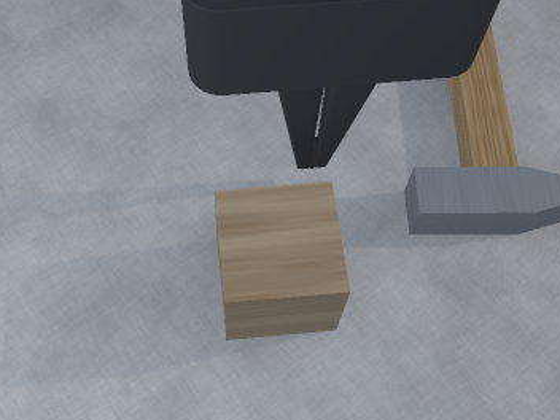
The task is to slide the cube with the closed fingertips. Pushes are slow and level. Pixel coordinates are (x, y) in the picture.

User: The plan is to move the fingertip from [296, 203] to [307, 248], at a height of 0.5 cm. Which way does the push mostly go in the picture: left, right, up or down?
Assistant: down

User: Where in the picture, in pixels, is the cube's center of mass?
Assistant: [277, 262]

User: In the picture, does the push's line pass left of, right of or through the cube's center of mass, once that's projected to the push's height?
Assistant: Right of it

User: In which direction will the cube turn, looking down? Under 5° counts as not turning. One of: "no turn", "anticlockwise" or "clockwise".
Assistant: clockwise
